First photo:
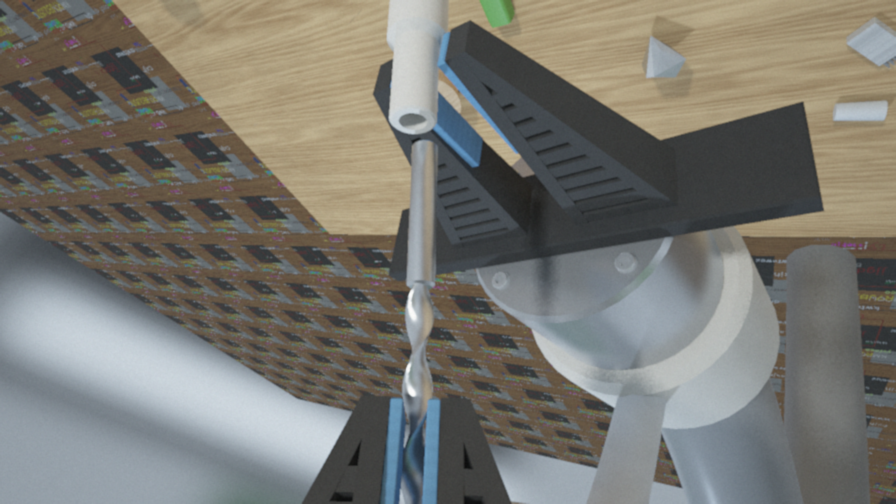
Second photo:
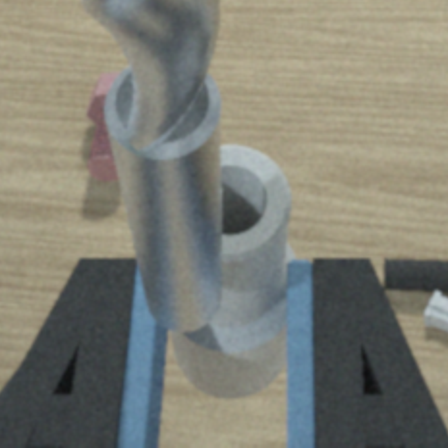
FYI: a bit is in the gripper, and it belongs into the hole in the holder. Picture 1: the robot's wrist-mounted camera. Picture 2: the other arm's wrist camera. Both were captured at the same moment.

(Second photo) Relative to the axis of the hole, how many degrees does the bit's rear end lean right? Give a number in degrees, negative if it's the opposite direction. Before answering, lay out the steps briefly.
Leading end at (184, 295)
30 mm back along its center line: (159, 73)
If it were straight, that would be at (152, 68)
The difference has a component of 7.3 px right
At about 25.71 px/mm, that's 7.3 / 25.71 = 0.3 mm
Its rear end leans asin(0.3 / 30) = 1° that way, so its leading end points left
Answer: +1
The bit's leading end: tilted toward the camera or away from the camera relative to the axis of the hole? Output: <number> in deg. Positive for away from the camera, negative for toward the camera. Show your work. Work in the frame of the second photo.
If it were straight, the bit would be seen about 17° from end-on
It's seen about 16° from end-on
Its rear end leans 17 - 16 = 1° toward the camera, so its leading end points away from the camera
Answer: +1
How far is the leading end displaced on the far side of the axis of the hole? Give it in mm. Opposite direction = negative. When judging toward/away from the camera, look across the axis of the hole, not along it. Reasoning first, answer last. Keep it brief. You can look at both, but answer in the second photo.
The second photo: leading end at (184, 295), hole at (230, 199)
The first photo: leading end at (425, 145), hole at (413, 121)
Let g be the gap along the axis, d the offset away from the second photo's camera, and s the offset to the right in the second photo
s ≈ -3.4 mm
In the second photo it looks -5.9 mm out along the axis: 0.37 g + 0.93 d + 0.06 s = -5.9
In the first photo it looks 4.2 mm out along the axis: 0.82 g - 0.37 d - 0.43 s = 4.2
Solving: g = 0.5 mm, d = -6.3 mm
Answer: -6.3
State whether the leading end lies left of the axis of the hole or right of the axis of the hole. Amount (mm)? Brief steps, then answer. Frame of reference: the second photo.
Leading end at (184, 295), hole at (230, 199)
Gap along the axis ≈ 0.4 mm
Pushed straight in, it lands at (184, 297)
Its miss has a component of 52.3 px left
Scale that way ≈ 15.27 px/mm
Offset = 52.3 / 15.27 = 3.4 mm
Answer: Left, 3.4 mm
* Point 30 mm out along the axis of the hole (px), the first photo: (403, 285)
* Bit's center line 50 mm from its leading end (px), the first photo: (416, 426)
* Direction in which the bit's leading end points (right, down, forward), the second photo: [-0.05, 0.56, 0.83]
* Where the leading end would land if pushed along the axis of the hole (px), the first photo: (425, 143)
